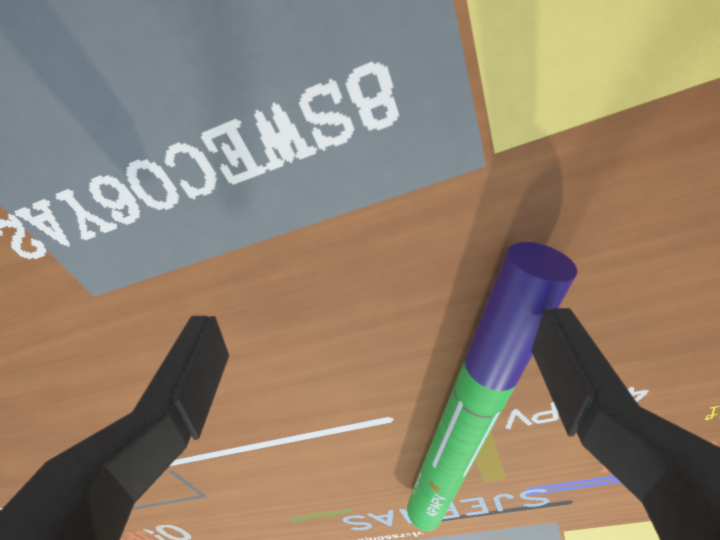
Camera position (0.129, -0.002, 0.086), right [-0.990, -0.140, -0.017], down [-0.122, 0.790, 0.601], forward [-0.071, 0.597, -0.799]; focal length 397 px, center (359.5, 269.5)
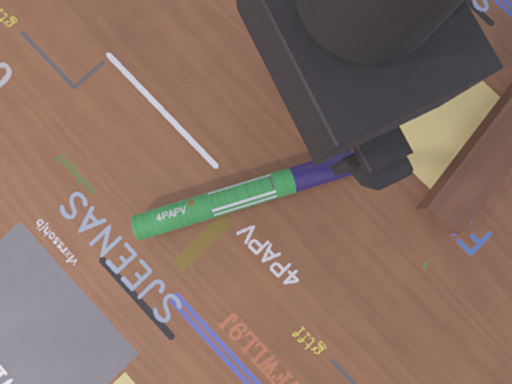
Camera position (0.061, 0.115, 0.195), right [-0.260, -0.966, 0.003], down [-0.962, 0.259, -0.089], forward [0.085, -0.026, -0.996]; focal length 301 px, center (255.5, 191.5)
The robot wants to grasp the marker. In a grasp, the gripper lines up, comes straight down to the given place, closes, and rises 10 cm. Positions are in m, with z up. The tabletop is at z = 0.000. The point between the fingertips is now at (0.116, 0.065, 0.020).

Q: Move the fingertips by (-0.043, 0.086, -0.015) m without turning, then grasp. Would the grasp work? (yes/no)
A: yes

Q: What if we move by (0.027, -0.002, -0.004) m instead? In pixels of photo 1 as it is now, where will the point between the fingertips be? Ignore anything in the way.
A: (267, 303)

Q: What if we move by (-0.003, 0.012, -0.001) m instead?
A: (382, 365)
